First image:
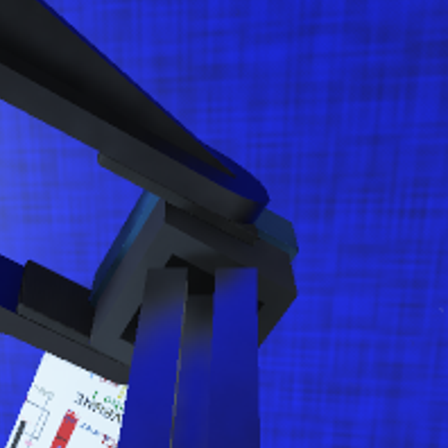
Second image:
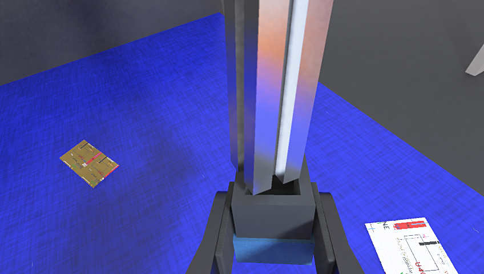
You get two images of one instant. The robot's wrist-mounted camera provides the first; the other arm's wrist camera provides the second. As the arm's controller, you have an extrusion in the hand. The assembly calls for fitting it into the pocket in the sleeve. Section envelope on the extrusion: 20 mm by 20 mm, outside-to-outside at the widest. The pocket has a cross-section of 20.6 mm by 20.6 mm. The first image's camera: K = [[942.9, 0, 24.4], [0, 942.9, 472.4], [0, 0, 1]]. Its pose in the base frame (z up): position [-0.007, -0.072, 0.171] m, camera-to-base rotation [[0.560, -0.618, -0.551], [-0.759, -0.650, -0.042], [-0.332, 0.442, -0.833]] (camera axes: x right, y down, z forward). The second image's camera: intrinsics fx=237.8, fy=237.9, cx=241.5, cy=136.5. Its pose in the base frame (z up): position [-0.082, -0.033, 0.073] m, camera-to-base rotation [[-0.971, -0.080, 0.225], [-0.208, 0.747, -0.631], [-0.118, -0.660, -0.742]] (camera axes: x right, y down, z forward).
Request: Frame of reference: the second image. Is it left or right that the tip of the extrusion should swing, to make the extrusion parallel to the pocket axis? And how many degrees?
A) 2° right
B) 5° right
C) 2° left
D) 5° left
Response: B
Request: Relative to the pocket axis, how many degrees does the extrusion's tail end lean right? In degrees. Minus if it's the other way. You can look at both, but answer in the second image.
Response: 5
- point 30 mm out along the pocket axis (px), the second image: (270, 109)
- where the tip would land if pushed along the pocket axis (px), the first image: (199, 308)
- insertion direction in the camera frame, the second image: [0.08, 0.81, 0.58]
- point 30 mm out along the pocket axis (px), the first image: (190, 396)
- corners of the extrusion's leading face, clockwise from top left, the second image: (230, 161), (272, 148), (299, 177), (253, 195)
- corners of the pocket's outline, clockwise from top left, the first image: (172, 253), (264, 303), (206, 383), (119, 337)
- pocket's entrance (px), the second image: (271, 175)
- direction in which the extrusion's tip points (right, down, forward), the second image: [0.00, 0.81, 0.58]
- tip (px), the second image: (263, 169)
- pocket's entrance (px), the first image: (190, 320)
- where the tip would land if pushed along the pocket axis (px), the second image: (263, 174)
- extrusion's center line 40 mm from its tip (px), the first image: (190, 437)
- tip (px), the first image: (199, 315)
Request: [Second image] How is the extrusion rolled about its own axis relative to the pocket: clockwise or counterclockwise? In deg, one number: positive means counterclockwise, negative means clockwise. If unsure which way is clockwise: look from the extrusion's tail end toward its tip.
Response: 30
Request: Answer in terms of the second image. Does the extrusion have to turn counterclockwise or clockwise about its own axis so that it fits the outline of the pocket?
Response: clockwise
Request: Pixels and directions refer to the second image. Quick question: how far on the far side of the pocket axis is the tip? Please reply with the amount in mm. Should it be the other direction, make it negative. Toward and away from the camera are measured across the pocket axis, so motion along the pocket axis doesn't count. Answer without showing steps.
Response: 0
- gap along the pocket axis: 3 mm
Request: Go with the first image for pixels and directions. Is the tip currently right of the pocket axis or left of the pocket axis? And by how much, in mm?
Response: right, 2 mm
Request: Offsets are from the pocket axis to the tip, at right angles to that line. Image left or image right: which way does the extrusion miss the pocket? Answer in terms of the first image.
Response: Image right
